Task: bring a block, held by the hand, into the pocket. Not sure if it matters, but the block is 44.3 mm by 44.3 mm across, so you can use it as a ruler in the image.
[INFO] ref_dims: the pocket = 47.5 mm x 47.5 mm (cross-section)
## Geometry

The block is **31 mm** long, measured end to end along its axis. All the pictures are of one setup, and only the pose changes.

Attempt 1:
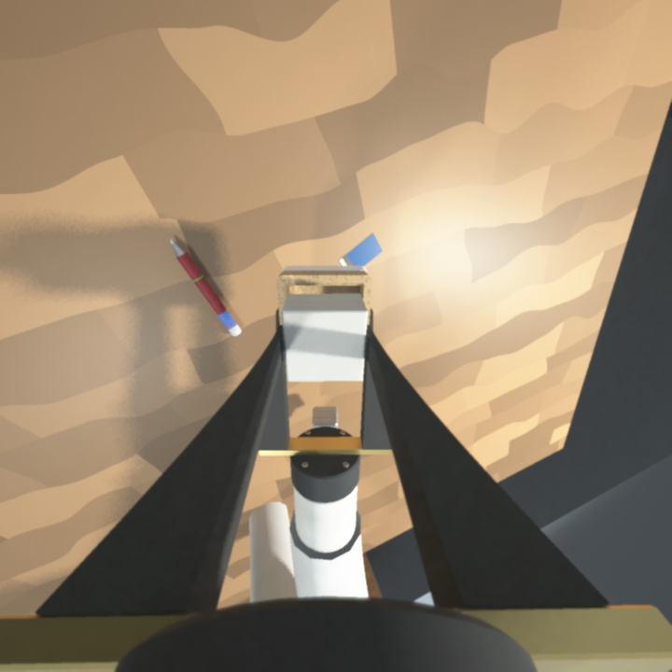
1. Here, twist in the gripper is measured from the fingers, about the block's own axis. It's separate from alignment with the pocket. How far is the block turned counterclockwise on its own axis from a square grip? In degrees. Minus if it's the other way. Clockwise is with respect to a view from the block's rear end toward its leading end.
0
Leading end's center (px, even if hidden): (324, 326)
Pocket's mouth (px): (324, 320)
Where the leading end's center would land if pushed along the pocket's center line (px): (324, 320)

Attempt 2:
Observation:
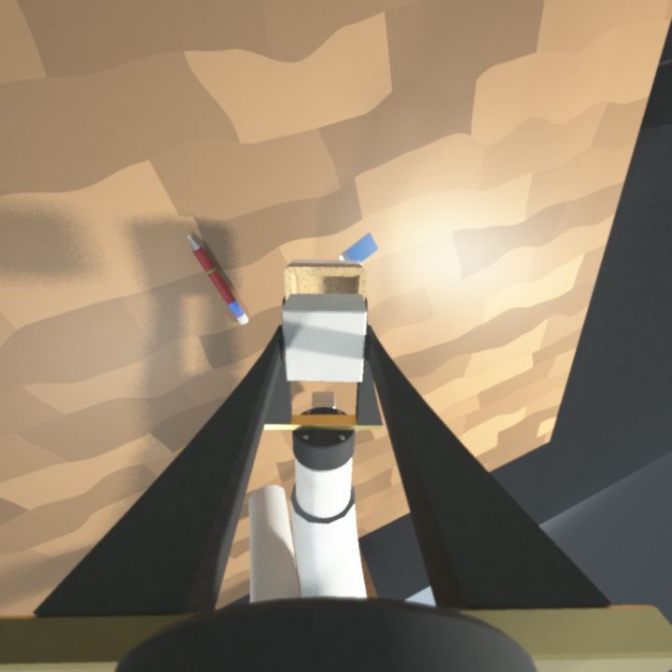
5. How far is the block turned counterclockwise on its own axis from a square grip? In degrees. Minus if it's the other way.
0
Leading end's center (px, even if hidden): (326, 326)
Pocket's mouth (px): (325, 306)
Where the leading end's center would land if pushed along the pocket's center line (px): (325, 305)

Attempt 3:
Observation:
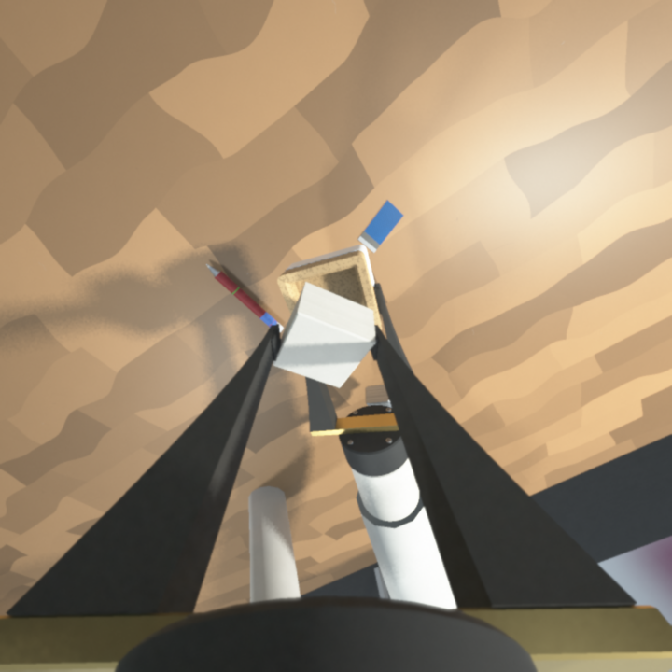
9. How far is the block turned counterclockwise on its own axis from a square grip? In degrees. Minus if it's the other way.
-24
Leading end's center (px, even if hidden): (325, 321)
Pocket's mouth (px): (330, 307)
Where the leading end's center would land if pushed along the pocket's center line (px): (330, 307)
